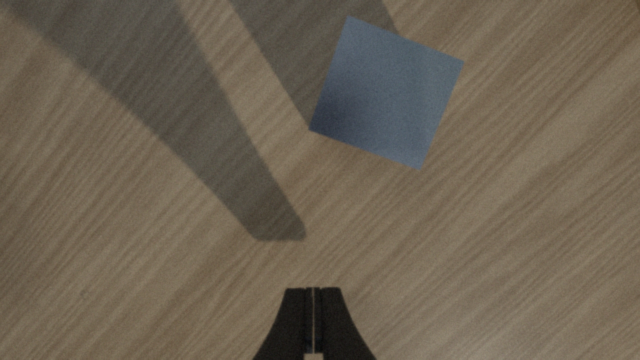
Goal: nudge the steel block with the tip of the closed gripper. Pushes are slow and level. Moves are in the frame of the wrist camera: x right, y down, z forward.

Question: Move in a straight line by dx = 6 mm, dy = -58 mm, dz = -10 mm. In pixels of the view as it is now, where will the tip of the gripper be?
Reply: [332, 96]

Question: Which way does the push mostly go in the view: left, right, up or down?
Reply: up

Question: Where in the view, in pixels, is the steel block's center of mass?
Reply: [373, 100]

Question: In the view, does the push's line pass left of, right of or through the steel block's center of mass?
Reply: Left of it

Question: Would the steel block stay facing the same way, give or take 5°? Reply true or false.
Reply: false
